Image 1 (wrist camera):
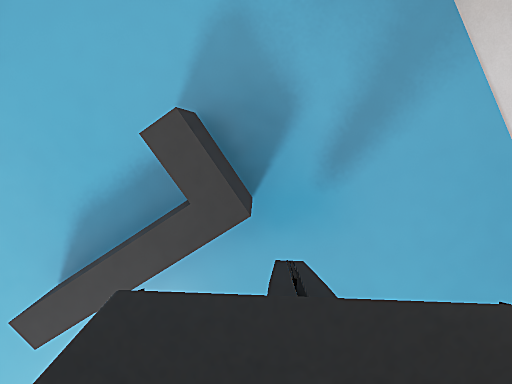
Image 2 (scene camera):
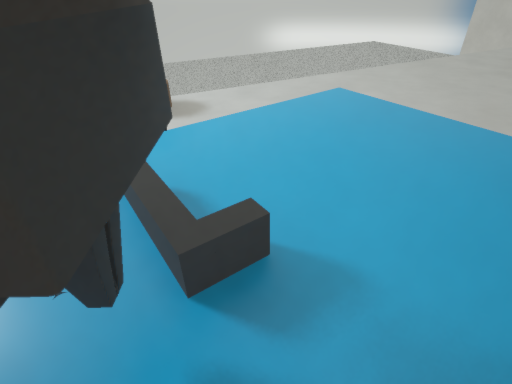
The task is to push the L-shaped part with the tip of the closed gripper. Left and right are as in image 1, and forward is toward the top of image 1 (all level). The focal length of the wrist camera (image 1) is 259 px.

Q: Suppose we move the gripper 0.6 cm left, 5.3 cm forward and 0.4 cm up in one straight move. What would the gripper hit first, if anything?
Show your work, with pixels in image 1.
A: Path of the gripper's tip: (288, 269) to (279, 156)
Height above the table: 2.8 cm to 3.1 cm
Nothing is in the way.
Answer: Nothing
